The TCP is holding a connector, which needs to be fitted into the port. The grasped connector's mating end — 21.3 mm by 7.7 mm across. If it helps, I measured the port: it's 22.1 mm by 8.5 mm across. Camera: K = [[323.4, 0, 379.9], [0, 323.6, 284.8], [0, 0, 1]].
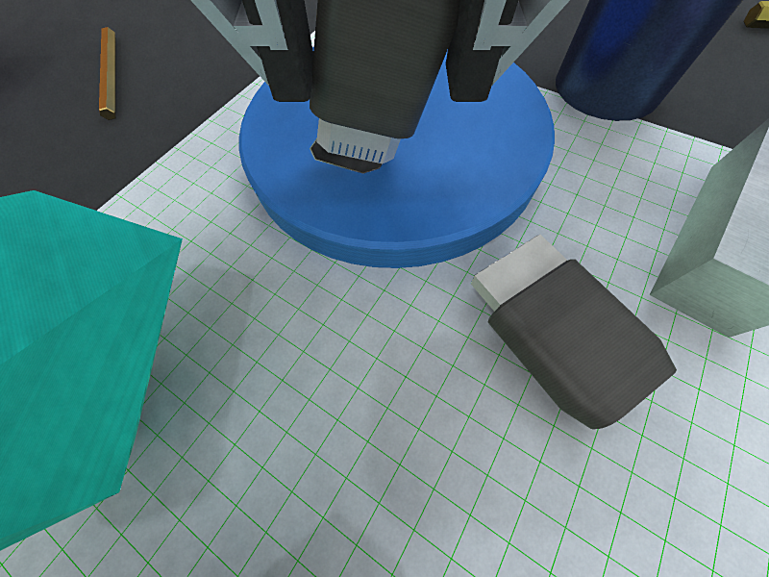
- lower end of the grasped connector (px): x=356, y=149
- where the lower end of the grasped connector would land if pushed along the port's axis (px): x=357, y=163
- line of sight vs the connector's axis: 53°
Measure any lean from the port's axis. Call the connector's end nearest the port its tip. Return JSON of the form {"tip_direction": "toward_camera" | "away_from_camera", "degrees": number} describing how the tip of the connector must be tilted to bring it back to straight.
{"tip_direction": "away_from_camera", "degrees": 2}
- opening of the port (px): x=345, y=155
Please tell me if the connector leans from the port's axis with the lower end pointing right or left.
left
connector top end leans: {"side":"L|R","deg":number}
{"side":"R","deg":18}
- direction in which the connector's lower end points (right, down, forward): [-0.26, 0.48, 0.84]
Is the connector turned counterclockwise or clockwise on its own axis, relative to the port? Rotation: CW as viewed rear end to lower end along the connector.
counterclockwise
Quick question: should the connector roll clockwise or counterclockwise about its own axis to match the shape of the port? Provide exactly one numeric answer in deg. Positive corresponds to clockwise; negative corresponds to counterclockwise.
23
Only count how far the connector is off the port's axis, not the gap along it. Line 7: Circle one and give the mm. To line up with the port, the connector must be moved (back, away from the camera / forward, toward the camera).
Back, away from the camera, 3.8 mm
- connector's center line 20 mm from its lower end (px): x=373, y=74
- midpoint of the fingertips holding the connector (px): x=380, y=82
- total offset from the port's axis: 5.0 mm
